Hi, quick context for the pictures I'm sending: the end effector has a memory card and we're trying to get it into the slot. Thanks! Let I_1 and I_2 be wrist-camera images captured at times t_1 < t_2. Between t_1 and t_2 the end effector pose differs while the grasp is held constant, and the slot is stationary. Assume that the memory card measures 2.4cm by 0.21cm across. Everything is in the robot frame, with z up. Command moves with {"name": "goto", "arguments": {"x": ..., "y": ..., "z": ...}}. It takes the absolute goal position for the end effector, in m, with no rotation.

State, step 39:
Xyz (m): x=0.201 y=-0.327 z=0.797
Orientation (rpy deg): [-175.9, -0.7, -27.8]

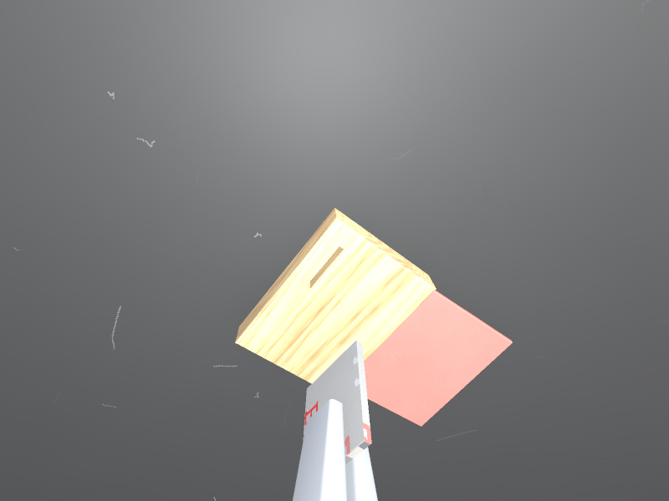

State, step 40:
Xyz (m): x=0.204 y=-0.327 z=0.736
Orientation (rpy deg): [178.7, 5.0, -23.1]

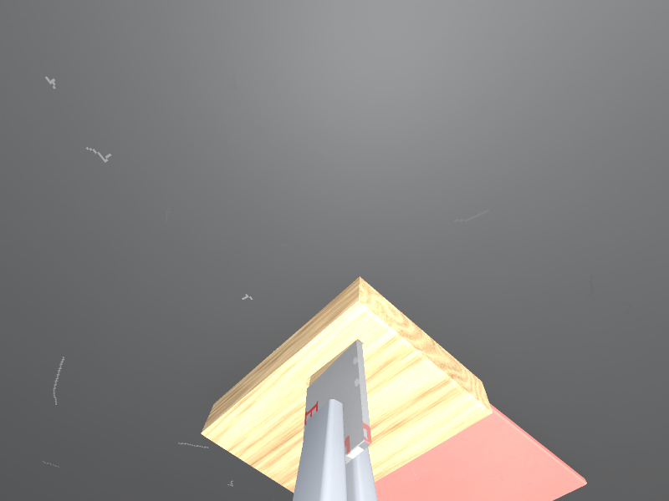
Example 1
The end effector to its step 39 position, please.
{"name": "goto", "arguments": {"x": 0.201, "y": -0.327, "z": 0.797}}

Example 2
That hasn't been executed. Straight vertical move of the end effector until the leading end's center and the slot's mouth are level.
{"name": "goto", "arguments": {"x": 0.204, "y": -0.327, "z": 0.734}}
